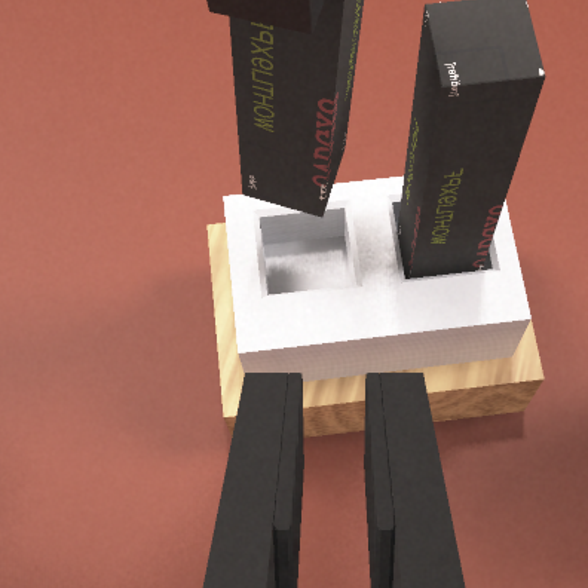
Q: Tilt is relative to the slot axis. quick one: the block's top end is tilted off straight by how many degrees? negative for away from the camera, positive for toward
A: +2°
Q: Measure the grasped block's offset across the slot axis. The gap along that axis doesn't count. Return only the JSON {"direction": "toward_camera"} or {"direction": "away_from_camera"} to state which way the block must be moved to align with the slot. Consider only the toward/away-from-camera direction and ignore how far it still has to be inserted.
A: {"direction": "toward_camera"}
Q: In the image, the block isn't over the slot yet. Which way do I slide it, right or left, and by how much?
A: Right, 1.4 mm
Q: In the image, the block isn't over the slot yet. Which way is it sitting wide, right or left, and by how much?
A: Left, 1.4 mm
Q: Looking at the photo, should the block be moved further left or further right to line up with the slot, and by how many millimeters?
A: Further right, 1.4 mm
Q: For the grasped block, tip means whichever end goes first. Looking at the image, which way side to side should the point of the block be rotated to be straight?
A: Right
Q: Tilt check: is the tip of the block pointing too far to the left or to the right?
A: left
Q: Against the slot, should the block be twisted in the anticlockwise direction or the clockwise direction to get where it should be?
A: anticlockwise
